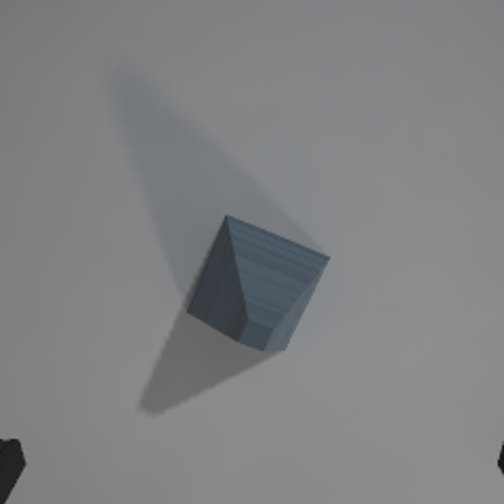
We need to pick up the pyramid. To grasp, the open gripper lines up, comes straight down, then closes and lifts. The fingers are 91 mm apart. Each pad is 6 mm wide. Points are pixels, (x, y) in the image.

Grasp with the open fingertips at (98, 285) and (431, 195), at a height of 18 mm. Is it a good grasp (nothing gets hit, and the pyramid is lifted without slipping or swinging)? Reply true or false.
false
